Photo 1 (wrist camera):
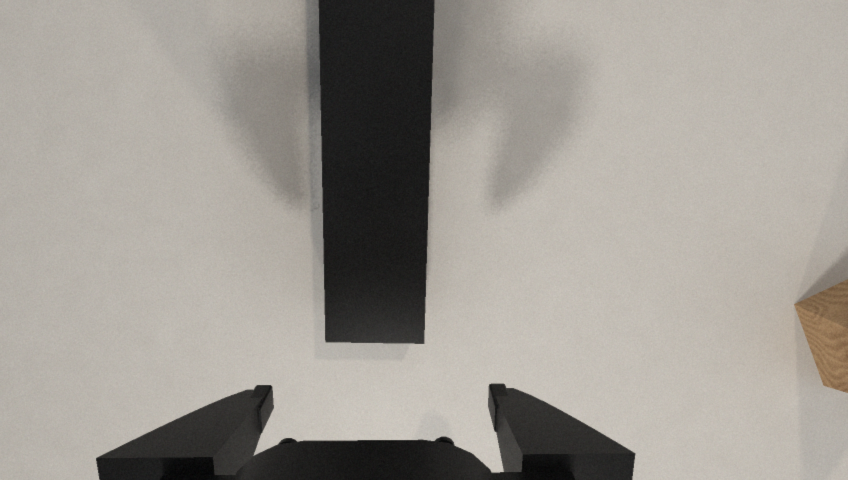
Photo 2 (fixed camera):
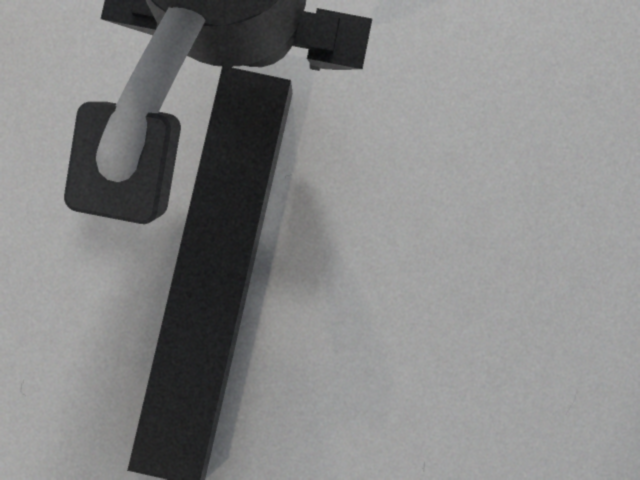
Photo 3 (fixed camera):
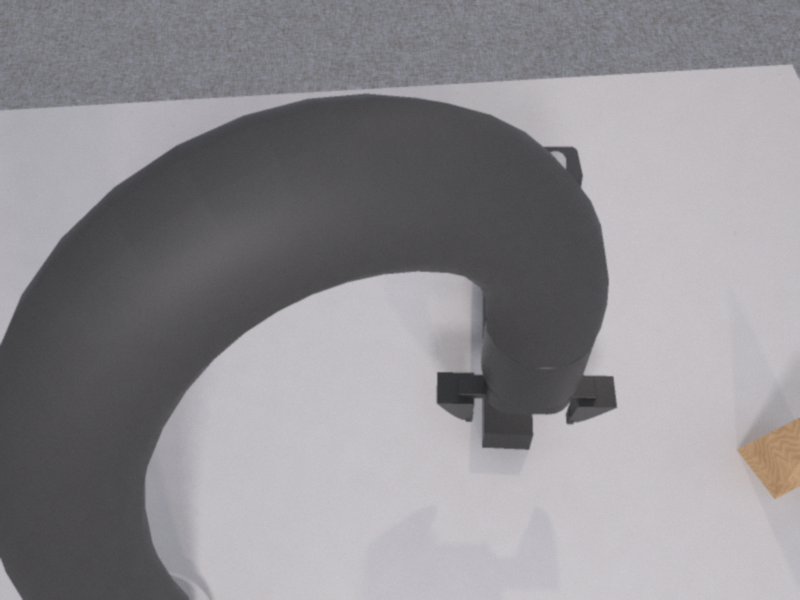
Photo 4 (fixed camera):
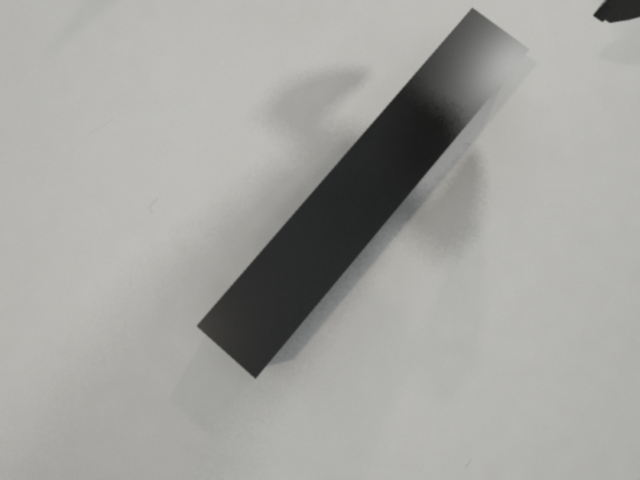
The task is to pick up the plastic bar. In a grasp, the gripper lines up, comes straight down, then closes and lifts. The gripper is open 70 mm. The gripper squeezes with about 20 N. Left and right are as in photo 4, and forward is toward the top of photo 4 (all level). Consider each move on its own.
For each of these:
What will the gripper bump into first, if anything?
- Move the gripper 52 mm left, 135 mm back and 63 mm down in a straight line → The plastic bar
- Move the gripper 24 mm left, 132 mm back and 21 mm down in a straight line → Nothing
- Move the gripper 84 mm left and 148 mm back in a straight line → Nothing
